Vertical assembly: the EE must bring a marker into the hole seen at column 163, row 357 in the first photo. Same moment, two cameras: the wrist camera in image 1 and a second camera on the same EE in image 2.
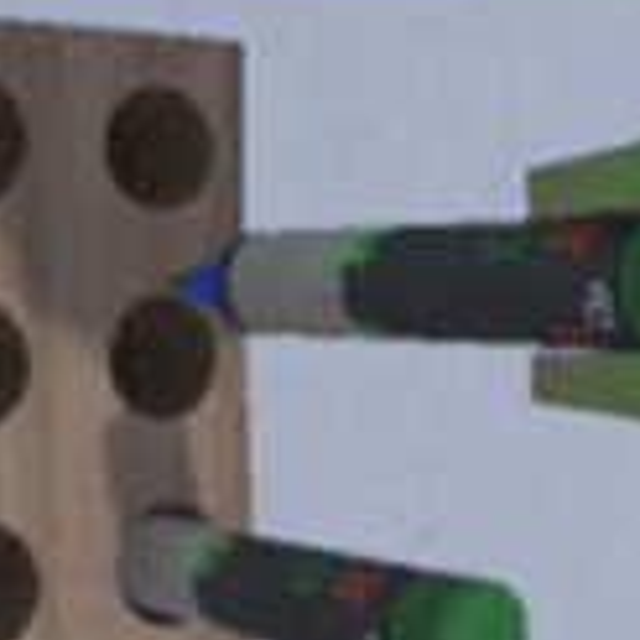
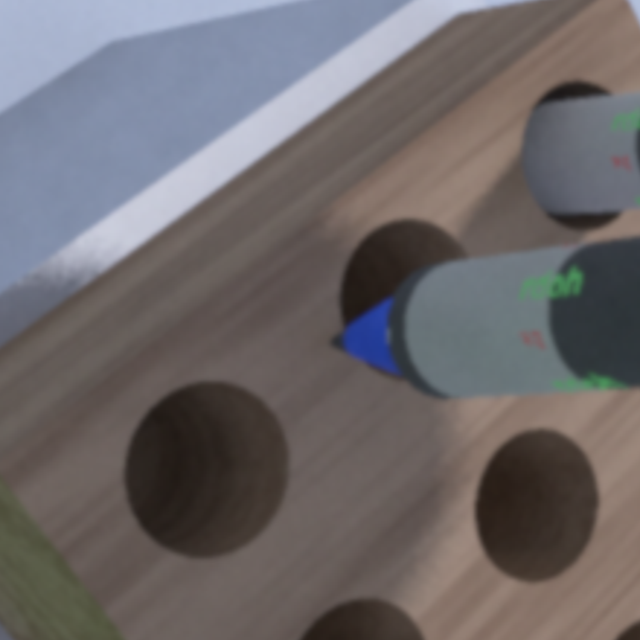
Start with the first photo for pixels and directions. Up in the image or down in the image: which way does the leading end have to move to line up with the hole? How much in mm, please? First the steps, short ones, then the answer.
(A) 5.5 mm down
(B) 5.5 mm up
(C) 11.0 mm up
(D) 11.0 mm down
Leading end at [173, 283], hole at [163, 357]
Gap along the axis ≈ 0.2 mm
Pushed straight in, it lands at [173, 283]
Its miss has a component of 74.2 px up in the image
Scale that way ≈ 6.77 px/mm
Offset = 74.2 / 6.77 = 11.0 mm
So: D

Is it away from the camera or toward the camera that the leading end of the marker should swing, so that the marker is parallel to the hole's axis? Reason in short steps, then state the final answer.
If it were straight, the marker would be seen about 29° from end-on
It's seen about 32° from end-on
Its back end leans 32 - 29 = 3° away from the camera, so its leading end points toward the camera
So: away

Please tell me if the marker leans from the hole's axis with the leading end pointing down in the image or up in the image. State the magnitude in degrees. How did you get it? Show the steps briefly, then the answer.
Leading end at [173, 283]
50 mm back along its center line: [391, 283]
If it were straight, that would be at [373, 271]
The difference has a component of 11.6 px down in the image
At about 8.22 px/mm, that's 11.6 / 8.22 = 1.4 mm
Its back end leans asin(1.4 / 50) = 2° that way, so its leading end points up in the image
So: 2 degrees up

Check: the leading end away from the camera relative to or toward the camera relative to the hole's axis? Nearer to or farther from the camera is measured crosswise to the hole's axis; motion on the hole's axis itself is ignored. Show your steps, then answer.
The first photo: leading end at [173, 283], hole at [163, 357]
The second photo: leading end at [335, 342], hole at [411, 300]
Let g be the gap along the axis, d the offset away from the first photo's camera, and s the offset downward in the first photo
s ≈ -11.0 mm
In the first photo it looks 1.3 mm out along the axis: 0.48 g + 0.88 d + 0.05 s = 1.3
In the second photo it looks -8.3 mm out along the axis: 0.55 g - 0.48 d + 0.69 s = -8.3
Solving: g = 0.4 mm, d = 1.9 mm
So: away
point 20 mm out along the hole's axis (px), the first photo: [232, 359]
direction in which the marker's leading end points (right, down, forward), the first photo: [-0.74, -0.01, 0.68]
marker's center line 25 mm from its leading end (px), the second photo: [464, 329]
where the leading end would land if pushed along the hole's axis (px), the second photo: [334, 342]
